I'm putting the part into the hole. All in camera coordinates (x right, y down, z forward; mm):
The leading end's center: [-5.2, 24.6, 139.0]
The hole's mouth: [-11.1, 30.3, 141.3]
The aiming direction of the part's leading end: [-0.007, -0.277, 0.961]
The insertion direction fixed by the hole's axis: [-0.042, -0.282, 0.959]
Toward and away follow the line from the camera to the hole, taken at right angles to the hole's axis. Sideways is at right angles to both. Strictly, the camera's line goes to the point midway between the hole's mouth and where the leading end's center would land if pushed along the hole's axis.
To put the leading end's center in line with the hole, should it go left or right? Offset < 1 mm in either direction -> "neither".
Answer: Left

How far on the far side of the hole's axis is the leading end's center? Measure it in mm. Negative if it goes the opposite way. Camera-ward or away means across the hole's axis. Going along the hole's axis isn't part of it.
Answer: -6

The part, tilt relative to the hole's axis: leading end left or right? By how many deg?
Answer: Right, 2°

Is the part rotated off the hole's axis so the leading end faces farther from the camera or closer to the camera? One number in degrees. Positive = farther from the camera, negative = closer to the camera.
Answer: 0
